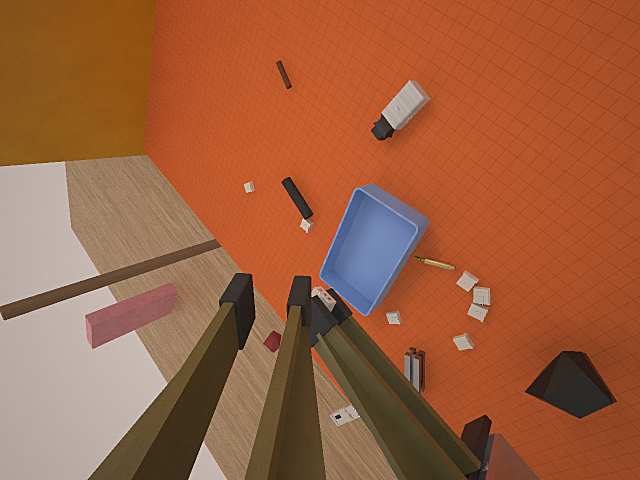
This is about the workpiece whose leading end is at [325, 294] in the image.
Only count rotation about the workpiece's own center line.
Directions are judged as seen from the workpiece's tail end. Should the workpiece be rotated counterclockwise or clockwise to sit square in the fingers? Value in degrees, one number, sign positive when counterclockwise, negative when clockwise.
-8
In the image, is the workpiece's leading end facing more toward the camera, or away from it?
toward
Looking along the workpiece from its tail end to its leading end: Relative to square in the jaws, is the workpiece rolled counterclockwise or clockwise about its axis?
counterclockwise
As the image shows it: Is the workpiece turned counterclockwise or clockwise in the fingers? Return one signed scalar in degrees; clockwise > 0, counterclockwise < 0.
+8
